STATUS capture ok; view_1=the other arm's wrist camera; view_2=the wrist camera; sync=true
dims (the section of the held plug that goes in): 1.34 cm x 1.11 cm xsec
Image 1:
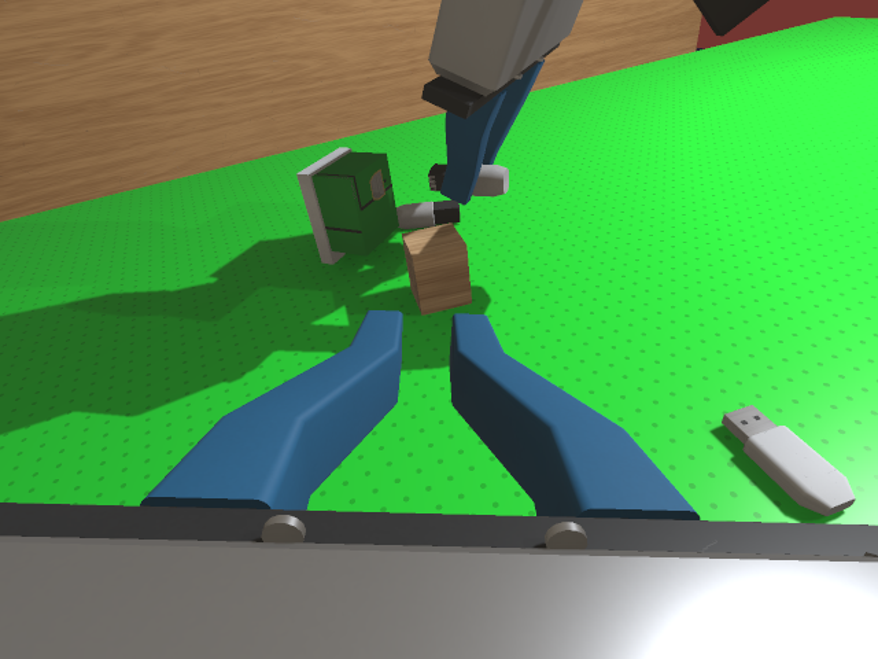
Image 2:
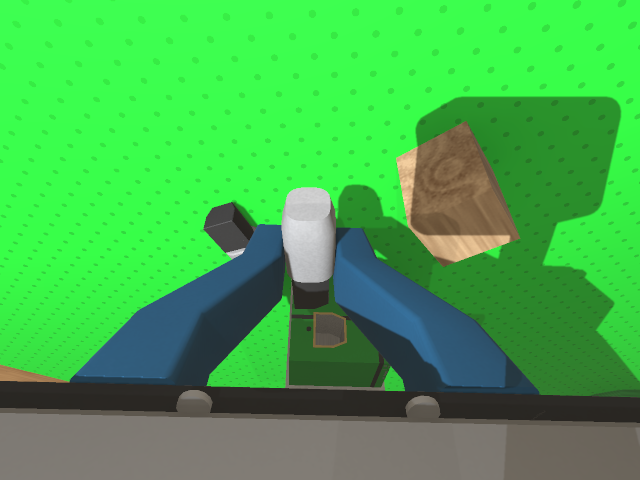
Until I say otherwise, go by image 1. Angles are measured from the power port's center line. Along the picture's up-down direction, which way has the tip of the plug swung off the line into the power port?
Downward
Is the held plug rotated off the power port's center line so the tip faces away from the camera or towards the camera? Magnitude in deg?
3.2° towards
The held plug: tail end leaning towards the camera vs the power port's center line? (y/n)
no
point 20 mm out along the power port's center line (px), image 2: [333, 304]
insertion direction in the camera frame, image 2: [-0.05, 0.64, 0.77]
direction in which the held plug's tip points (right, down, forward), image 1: [-0.92, -0.13, 0.36]
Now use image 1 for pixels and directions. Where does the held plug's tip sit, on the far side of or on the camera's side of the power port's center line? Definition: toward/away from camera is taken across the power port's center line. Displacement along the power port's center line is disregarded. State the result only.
far side
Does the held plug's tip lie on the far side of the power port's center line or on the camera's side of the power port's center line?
far side
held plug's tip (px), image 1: [432, 178]
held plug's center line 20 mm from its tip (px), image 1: [466, 179]
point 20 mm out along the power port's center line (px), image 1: [407, 188]
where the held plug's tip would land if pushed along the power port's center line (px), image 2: [308, 335]
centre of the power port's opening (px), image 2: [329, 329]
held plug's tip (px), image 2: [312, 292]
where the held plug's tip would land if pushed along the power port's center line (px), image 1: [383, 175]
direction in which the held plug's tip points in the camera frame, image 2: [0.01, 0.64, 0.77]
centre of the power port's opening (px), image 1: [377, 186]
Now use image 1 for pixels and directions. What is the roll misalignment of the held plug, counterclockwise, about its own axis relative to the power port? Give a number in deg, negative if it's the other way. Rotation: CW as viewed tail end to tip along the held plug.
0.0
